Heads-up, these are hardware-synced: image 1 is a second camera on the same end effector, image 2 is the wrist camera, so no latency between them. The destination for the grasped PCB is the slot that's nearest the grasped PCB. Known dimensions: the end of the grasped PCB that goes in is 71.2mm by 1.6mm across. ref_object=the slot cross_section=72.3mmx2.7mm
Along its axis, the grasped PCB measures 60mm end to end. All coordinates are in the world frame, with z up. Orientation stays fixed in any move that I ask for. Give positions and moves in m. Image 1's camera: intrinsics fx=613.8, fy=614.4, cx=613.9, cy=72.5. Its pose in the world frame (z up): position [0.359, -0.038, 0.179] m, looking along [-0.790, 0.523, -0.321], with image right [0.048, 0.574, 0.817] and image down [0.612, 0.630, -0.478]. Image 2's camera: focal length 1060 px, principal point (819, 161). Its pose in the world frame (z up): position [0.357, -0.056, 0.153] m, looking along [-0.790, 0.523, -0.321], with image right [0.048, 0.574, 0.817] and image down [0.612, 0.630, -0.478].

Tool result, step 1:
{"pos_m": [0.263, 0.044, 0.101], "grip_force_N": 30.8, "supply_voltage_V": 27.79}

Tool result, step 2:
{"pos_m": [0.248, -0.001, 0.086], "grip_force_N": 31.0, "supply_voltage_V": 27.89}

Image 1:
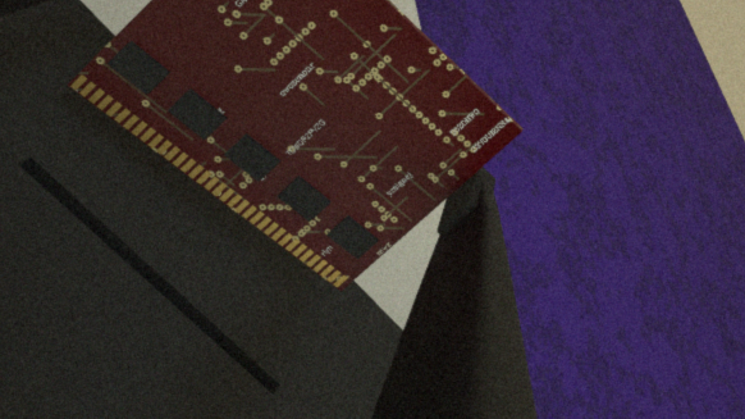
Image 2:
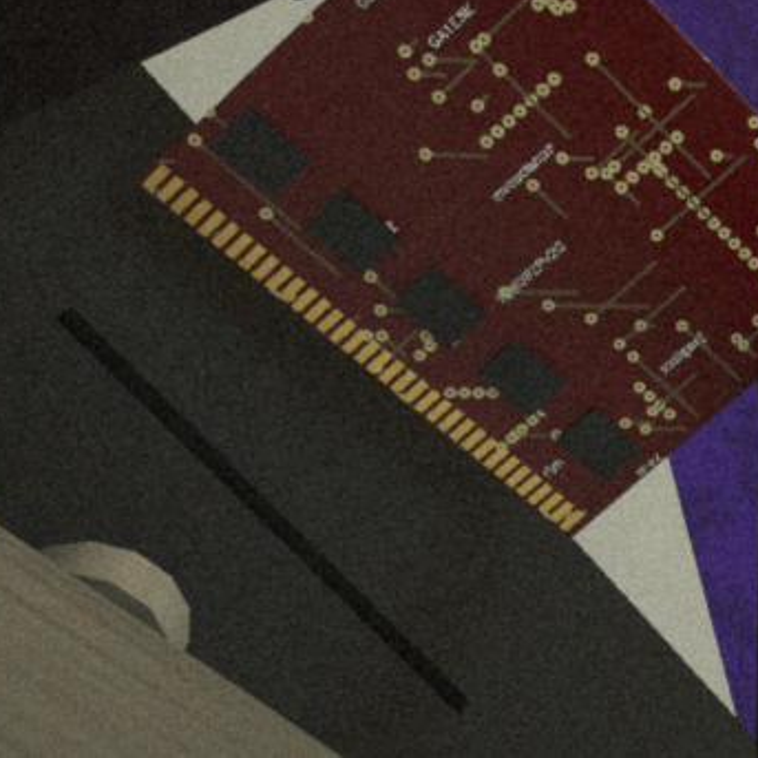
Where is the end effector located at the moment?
[0.248, -0.001, 0.086]
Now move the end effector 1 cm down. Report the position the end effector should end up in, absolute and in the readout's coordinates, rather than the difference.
[0.248, -0.001, 0.076]
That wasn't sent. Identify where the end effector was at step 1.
[0.263, 0.044, 0.101]
